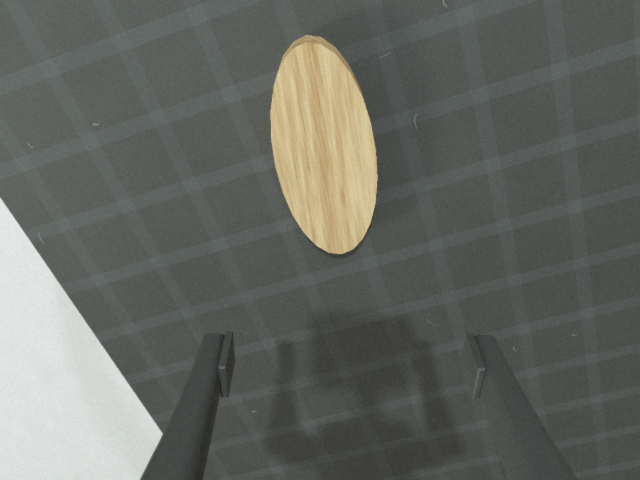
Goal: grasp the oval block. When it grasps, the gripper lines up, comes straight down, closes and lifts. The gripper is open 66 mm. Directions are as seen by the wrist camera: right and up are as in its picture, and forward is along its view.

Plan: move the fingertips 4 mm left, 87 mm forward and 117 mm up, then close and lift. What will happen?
It slips out as the fingers close.
